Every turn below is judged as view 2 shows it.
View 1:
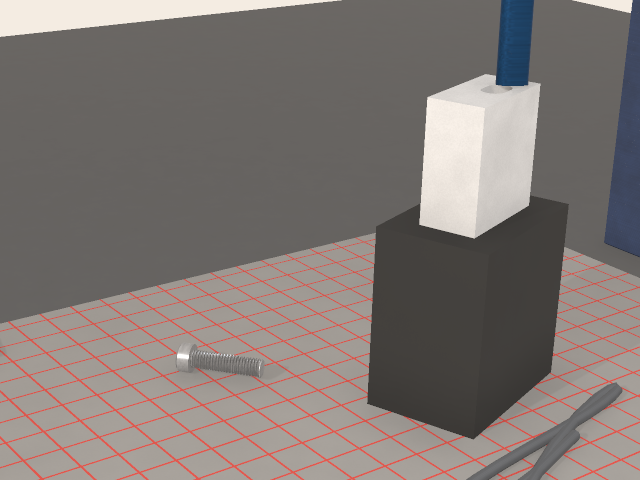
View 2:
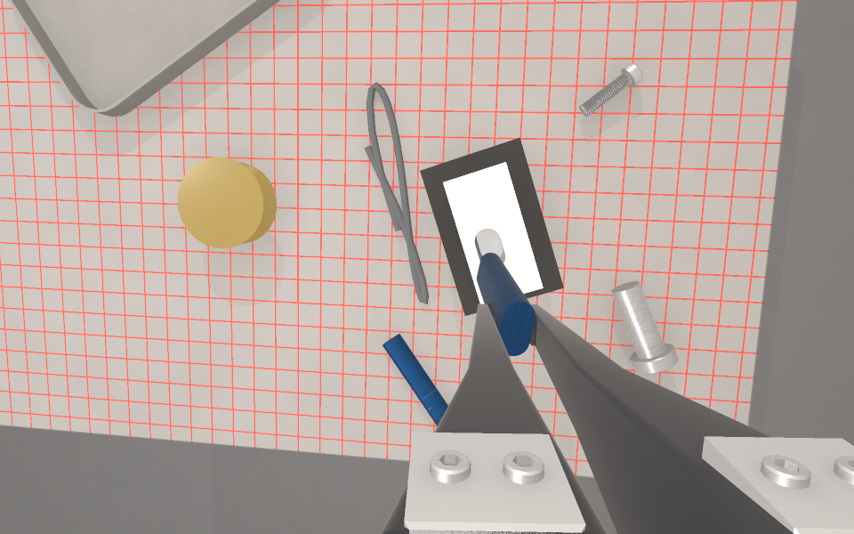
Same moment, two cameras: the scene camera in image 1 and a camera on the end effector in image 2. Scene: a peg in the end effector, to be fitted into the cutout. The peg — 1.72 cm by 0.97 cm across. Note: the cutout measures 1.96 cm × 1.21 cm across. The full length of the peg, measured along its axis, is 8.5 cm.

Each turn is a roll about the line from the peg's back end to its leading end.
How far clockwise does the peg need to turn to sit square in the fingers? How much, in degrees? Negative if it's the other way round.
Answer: -11

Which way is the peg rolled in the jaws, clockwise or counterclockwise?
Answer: clockwise
